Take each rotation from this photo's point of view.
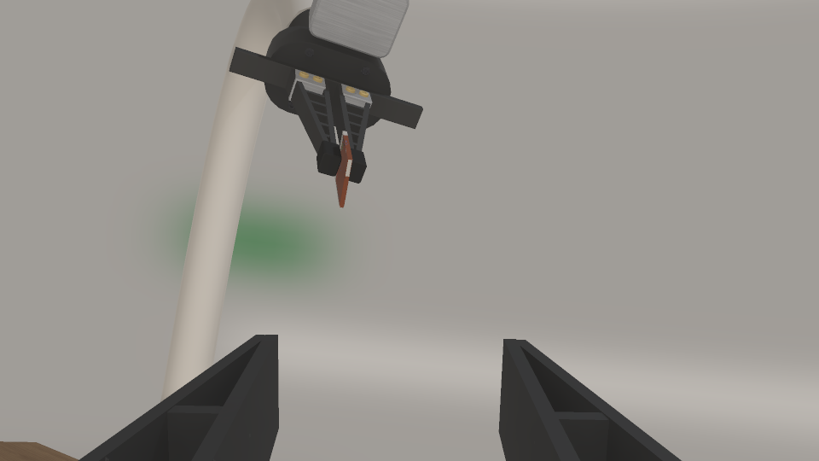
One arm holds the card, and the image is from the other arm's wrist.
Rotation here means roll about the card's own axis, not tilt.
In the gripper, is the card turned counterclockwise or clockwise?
Counterclockwise
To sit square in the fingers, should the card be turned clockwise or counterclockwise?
Clockwise
